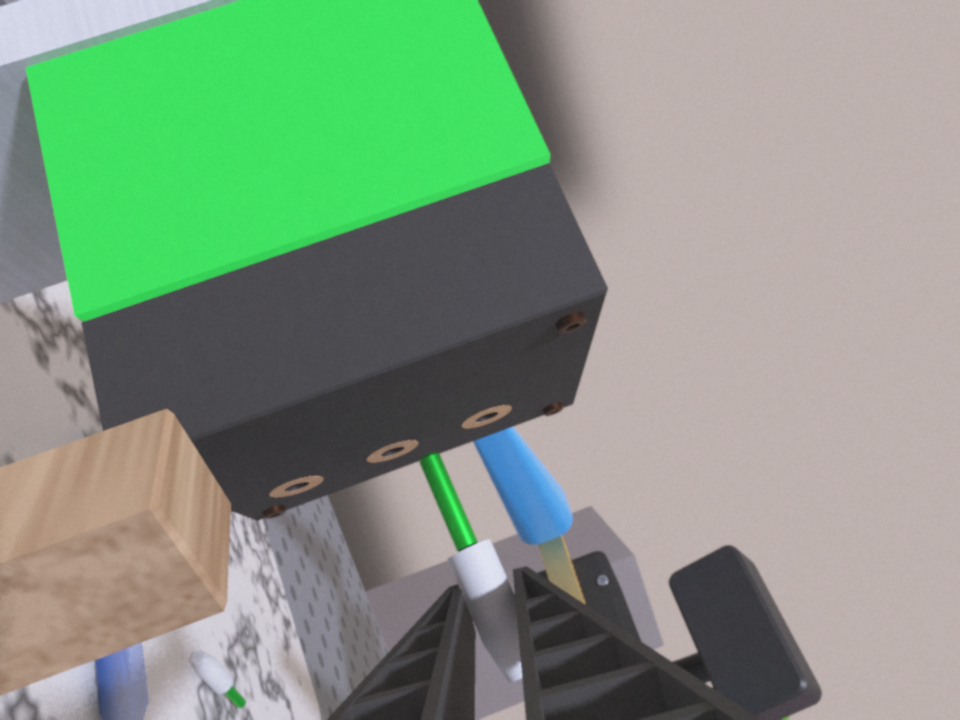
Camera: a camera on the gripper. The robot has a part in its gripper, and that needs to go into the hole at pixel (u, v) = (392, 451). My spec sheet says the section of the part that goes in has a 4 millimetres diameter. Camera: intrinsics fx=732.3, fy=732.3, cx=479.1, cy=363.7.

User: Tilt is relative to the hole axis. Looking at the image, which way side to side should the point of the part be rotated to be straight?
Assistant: Right

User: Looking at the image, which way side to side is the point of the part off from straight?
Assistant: Left

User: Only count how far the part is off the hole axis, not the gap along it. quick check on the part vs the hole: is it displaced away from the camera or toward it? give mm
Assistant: toward the camera, 6.1 mm

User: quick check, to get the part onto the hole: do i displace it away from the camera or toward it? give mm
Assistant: away from the camera, 6.1 mm

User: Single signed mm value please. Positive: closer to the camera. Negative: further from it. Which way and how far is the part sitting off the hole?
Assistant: 6.1

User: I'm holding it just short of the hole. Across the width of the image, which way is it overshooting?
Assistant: To the right.
